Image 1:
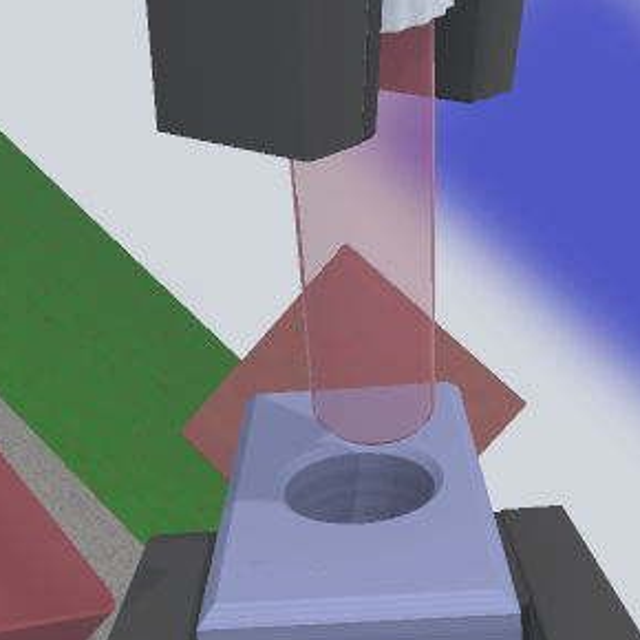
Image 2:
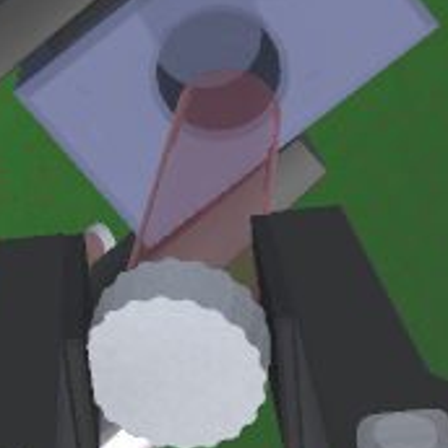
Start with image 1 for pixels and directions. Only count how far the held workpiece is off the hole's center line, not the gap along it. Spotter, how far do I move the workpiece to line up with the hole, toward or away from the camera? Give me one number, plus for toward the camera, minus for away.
-1 mm

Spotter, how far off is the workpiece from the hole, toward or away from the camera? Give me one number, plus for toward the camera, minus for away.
+1 mm

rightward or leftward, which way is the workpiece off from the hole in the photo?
rightward

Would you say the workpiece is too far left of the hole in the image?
No

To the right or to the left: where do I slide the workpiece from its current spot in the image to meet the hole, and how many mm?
To the left, 2 mm

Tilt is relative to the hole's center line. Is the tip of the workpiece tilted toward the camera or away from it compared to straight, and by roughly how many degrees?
Away from the camera, 15°

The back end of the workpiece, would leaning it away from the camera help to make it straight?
Yes
